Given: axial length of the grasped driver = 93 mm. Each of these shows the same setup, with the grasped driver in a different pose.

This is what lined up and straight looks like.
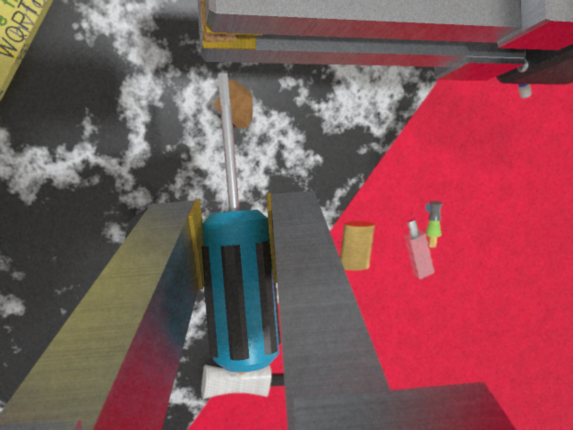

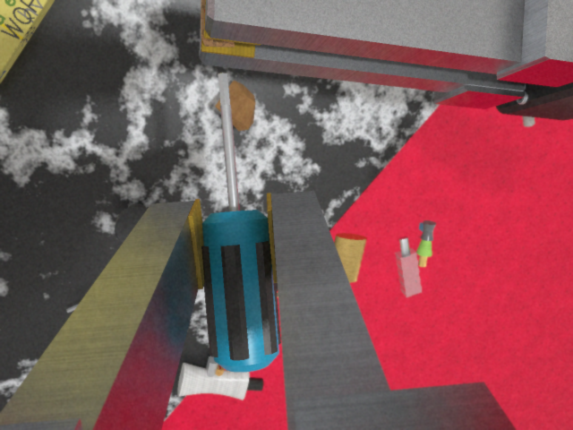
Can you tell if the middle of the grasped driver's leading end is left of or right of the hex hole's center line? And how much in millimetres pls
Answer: right, 1.6 mm

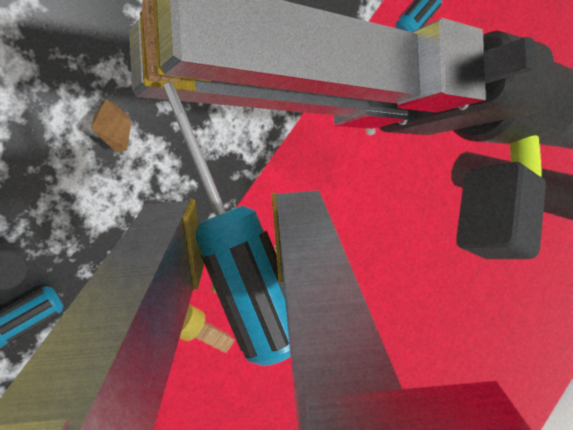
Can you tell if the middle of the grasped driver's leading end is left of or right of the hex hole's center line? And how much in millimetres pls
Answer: right, 0.3 mm

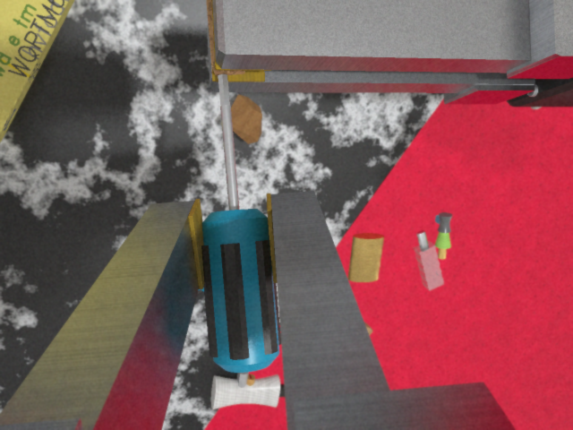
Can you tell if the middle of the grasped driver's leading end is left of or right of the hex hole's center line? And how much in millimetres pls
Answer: left, 2.1 mm
